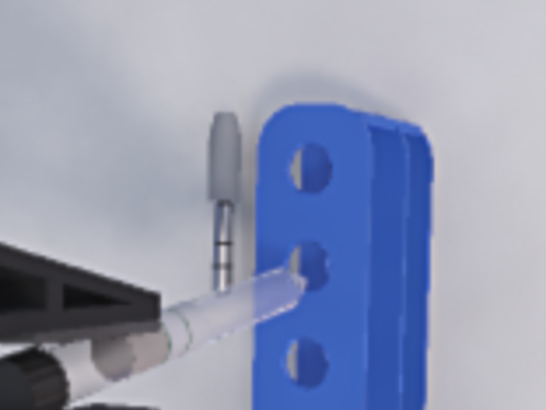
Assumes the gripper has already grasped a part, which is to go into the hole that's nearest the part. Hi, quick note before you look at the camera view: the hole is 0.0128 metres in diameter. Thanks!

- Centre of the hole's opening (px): (307, 266)
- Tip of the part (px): (301, 281)
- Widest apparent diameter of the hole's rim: 49 px
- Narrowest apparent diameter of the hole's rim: 43 px
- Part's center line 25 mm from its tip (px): (247, 302)
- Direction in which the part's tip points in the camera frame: [0.40, -0.17, 0.90]
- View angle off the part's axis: 32°
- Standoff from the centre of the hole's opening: 3.5 mm
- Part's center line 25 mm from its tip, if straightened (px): (247, 288)
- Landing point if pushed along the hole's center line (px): (308, 280)
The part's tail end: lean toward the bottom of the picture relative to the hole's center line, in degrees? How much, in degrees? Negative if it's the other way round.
7
